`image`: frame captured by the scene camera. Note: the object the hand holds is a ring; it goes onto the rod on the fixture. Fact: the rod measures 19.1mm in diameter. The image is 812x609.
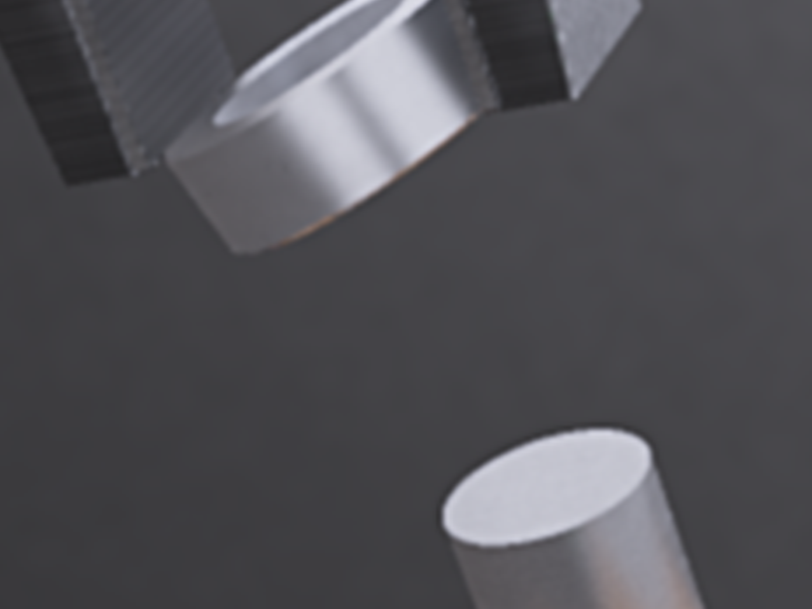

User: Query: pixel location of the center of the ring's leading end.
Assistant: (381, 150)
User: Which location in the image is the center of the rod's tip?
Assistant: (546, 486)
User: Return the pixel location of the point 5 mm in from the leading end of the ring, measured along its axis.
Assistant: (347, 102)
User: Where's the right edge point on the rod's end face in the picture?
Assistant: (648, 449)
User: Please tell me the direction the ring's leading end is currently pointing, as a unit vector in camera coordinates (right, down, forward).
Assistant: [0.53, 0.79, 0.32]
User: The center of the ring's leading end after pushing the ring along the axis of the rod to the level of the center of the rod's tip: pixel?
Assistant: (507, 491)
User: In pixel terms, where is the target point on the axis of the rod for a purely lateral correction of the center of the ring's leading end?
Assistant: (422, 143)
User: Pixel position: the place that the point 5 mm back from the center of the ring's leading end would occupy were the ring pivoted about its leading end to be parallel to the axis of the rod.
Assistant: (362, 97)
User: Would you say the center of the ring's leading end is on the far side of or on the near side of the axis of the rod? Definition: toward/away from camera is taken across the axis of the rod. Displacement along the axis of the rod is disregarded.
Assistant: far side
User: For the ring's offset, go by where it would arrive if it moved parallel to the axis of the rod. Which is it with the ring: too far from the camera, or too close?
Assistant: Too far from the camera, 2 mm.
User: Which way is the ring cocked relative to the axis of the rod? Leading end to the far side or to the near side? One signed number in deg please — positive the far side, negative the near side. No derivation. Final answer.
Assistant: -10
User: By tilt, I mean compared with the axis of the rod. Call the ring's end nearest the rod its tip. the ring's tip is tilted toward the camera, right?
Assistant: yes
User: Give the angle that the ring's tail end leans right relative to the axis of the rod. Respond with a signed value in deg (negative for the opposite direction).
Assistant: -16
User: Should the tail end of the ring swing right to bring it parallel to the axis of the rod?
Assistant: yes
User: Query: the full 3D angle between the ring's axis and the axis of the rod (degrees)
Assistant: 18
